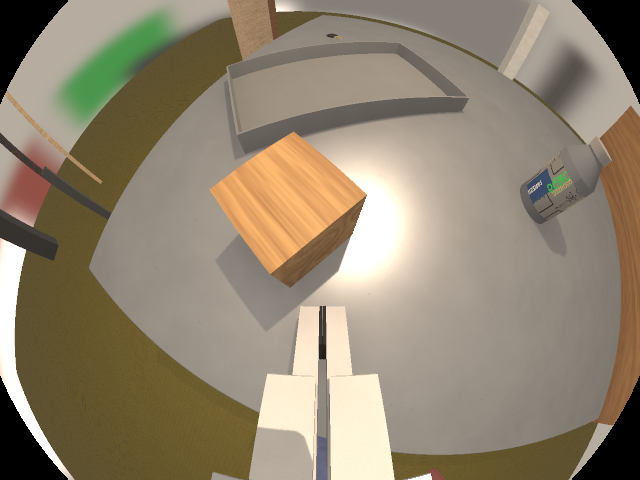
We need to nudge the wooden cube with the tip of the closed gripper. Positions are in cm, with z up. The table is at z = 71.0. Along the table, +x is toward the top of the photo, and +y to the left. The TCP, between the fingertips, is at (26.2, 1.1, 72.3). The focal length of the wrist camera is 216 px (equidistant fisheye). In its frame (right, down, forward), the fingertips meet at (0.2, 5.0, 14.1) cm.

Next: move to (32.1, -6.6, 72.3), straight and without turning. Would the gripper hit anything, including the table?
No.

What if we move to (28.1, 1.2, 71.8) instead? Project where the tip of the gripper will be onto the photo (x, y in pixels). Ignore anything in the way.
(320, 286)

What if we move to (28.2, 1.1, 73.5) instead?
(322, 282)

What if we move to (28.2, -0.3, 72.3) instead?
(341, 284)

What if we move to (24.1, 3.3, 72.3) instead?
(289, 342)

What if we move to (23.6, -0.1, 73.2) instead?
(341, 352)

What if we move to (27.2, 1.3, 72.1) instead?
(319, 298)
